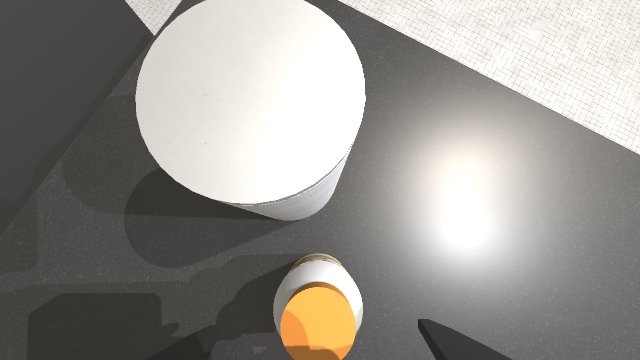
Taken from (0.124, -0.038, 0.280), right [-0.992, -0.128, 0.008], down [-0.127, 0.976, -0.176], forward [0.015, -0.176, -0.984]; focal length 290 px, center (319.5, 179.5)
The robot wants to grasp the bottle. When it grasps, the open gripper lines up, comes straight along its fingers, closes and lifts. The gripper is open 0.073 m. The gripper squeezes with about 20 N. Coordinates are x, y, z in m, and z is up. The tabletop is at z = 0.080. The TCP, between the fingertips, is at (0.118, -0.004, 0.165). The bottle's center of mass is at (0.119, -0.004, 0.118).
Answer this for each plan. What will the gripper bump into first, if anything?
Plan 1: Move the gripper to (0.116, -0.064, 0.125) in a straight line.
The can
